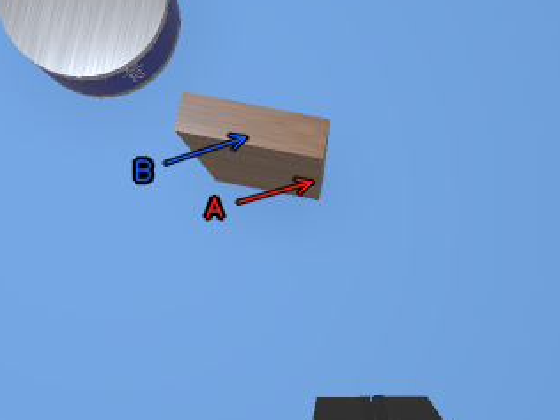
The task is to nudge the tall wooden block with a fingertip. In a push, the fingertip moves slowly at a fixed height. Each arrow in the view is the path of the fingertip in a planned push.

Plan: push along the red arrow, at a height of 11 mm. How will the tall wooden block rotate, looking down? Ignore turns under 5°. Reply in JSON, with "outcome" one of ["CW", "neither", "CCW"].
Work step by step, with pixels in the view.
The push goes from [238, 202] to [311, 182].
In the view, it goes mostly right.
The center of mass is at [262, 155]. Projected to the push's height, it's at [268, 173].
The push's line passes below the center of mass.
Pushing right, below the center of mass, turns it counterclockwise.
Answer: {"outcome": "CCW"}
